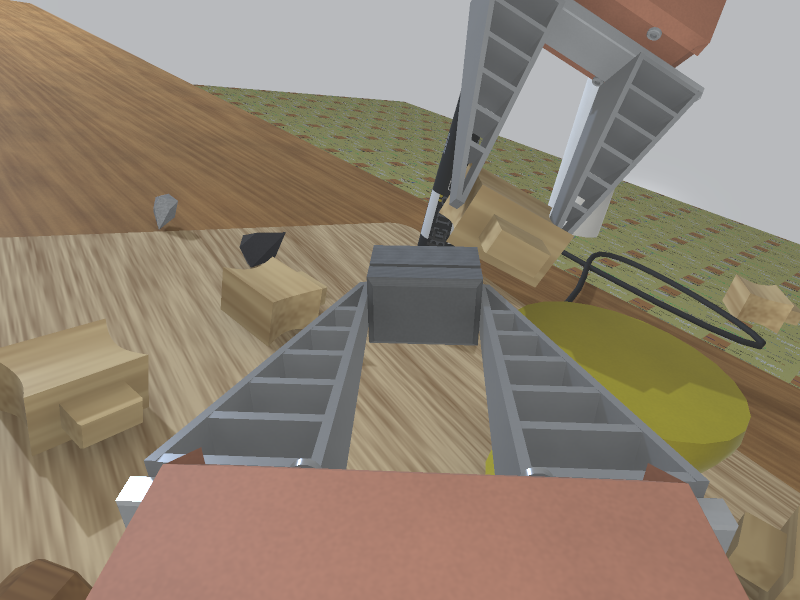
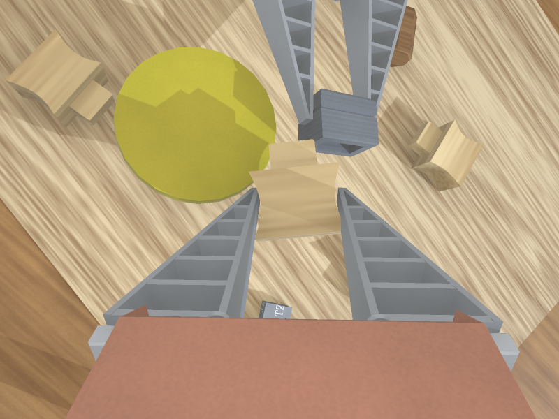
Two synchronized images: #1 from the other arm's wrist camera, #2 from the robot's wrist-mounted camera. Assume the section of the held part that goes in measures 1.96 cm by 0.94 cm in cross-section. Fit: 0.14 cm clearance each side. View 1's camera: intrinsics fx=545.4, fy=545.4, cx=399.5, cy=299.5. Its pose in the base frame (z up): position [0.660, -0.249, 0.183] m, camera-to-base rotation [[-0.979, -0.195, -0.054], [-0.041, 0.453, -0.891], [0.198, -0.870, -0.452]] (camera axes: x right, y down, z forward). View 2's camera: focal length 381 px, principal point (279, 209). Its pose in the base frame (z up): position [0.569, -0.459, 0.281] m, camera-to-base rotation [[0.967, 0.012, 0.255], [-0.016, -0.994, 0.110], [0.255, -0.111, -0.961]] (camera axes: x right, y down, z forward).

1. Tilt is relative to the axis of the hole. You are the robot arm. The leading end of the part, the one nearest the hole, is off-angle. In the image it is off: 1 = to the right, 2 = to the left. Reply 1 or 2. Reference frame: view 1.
1
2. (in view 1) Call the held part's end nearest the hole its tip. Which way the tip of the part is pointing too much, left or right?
It points too much to the right.
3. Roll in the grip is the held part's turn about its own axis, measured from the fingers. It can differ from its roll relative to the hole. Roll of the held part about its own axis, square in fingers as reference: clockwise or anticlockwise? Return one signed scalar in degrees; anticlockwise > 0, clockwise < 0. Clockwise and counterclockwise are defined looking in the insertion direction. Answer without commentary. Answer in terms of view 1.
0
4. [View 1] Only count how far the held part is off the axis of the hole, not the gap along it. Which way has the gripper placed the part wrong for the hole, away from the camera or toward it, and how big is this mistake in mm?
Toward the camera, 1 mm.
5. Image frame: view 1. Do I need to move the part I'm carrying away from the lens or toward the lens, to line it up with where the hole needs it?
I need to move it away from the lens.
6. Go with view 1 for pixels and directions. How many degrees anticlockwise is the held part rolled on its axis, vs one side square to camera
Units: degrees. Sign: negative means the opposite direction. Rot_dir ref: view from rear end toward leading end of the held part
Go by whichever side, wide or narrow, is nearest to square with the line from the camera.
-31
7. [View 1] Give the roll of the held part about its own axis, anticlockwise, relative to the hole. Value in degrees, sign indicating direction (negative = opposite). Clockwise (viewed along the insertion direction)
29
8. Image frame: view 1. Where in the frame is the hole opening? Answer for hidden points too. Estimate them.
(424, 276)
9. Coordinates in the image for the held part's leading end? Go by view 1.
(518, 254)
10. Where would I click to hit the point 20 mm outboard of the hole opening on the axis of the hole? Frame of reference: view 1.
(425, 251)
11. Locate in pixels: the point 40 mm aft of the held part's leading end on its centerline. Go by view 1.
(495, 210)
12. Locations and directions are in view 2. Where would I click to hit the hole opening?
(338, 147)
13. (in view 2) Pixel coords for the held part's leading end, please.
(291, 144)
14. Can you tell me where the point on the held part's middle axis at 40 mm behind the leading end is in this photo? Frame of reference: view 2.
(300, 235)
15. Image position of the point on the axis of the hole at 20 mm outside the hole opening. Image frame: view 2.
(340, 187)
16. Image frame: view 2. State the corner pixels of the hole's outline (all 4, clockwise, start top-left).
(312, 148), (325, 141), (364, 146), (349, 153)
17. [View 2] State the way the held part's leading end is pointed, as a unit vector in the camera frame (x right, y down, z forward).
[-0.10, -0.99, 0.12]
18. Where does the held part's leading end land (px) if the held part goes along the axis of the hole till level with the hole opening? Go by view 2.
(291, 135)
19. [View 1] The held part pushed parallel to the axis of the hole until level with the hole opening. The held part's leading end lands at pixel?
(520, 259)
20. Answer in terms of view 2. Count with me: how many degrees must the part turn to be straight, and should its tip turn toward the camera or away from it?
2 degrees, away from the camera.
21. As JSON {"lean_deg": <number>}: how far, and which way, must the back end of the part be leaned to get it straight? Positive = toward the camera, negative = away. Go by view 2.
{"lean_deg": 2}
